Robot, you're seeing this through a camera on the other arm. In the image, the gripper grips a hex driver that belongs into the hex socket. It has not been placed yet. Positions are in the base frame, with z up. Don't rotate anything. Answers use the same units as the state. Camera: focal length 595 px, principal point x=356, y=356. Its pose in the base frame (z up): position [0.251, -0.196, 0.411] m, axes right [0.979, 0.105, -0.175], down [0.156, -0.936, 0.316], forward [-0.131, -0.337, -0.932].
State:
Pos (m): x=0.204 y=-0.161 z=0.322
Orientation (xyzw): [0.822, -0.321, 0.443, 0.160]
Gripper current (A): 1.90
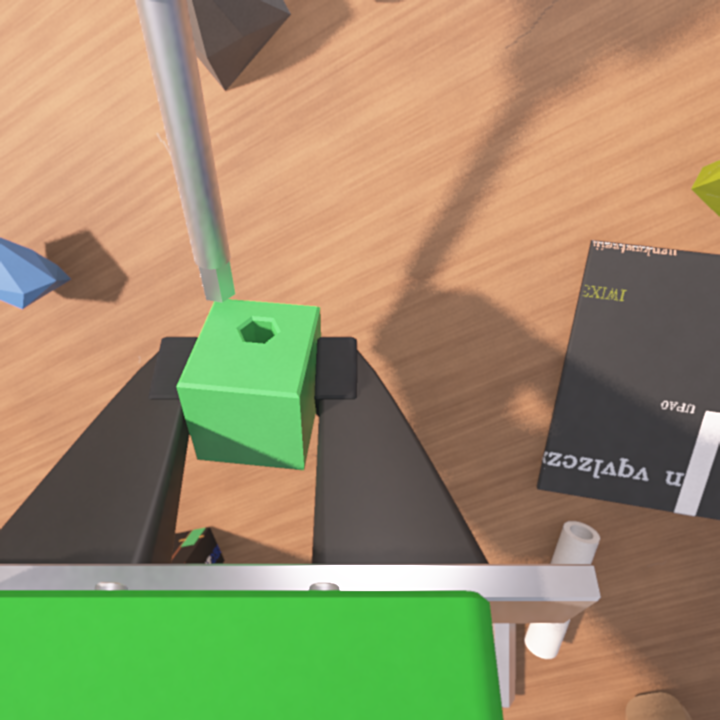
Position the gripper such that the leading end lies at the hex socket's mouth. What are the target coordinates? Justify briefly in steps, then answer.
Now at x=0.204 y=-0.161 z=0.322
Move by x=0.012 y=-0.005 z=0.006
x: 0.204 + 0.012 = 0.216
y: -0.161 - 0.005 = -0.166
z: 0.322 + 0.006 = 0.328
Answer: x=0.216 y=-0.166 z=0.328
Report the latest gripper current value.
1.90 A
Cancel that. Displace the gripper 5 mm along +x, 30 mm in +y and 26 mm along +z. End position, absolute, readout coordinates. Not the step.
x=0.209 y=-0.131 z=0.348
